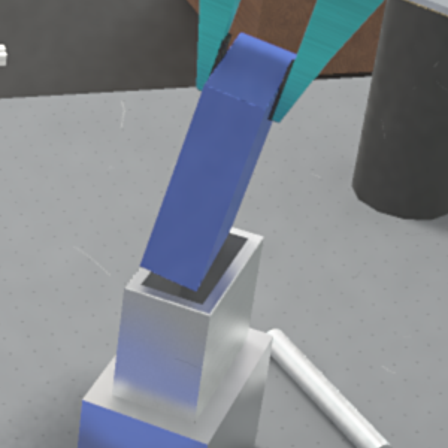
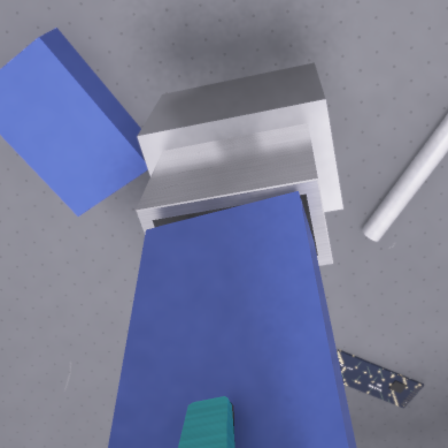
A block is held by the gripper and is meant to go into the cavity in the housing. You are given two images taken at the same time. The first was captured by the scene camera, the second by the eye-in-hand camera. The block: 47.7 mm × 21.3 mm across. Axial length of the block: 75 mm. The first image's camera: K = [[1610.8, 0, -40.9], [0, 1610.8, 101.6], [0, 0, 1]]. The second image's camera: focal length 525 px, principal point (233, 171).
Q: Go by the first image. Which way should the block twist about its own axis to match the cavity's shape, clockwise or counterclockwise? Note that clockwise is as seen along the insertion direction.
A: clockwise

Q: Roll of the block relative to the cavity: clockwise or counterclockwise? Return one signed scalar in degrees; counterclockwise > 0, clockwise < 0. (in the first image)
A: 4
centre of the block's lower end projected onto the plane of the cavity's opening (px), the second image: (232, 227)
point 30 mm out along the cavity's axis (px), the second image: (229, 299)

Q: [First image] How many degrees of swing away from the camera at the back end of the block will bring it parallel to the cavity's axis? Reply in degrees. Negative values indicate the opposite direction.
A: 1

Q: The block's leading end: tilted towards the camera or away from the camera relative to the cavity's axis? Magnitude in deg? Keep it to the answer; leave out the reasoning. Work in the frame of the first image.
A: 1° away
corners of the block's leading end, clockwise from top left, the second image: (146, 229), (298, 190), (314, 241), (171, 275)

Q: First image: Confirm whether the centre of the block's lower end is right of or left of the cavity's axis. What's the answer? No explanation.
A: left
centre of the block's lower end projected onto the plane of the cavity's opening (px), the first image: (185, 257)
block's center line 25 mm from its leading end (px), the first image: (207, 190)
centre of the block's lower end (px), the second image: (231, 235)
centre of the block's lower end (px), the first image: (186, 247)
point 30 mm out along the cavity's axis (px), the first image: (206, 189)
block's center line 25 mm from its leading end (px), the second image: (232, 298)
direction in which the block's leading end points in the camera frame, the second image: [-0.02, -0.58, 0.81]

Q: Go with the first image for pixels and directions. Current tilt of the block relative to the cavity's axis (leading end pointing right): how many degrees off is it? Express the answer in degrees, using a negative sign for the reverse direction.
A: -11

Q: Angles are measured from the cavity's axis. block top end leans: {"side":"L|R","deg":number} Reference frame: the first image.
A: {"side":"R","deg":11}
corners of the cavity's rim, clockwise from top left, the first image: (190, 220), (248, 238), (202, 304), (140, 284)

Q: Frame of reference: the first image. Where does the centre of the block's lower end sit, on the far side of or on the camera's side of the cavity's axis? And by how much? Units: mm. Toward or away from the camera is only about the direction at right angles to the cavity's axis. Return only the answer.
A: 0.9 mm to the far side

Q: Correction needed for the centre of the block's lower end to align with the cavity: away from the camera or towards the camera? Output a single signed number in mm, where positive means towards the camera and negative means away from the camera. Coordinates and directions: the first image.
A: 0.9
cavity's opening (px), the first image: (196, 260)
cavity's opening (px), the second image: (235, 238)

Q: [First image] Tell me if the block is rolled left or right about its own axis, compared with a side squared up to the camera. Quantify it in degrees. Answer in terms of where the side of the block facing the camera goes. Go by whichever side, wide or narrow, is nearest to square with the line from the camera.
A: 5° left
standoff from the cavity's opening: 4.6 mm

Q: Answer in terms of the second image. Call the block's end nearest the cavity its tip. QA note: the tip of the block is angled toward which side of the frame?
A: Left

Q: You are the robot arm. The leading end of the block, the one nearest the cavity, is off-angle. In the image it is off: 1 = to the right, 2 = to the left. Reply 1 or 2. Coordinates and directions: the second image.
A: 2
